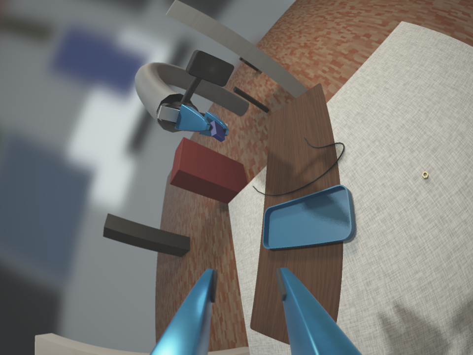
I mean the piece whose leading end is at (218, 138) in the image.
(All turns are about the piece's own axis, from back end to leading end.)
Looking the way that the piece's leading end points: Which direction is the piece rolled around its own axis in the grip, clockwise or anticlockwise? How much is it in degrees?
22° anticlockwise
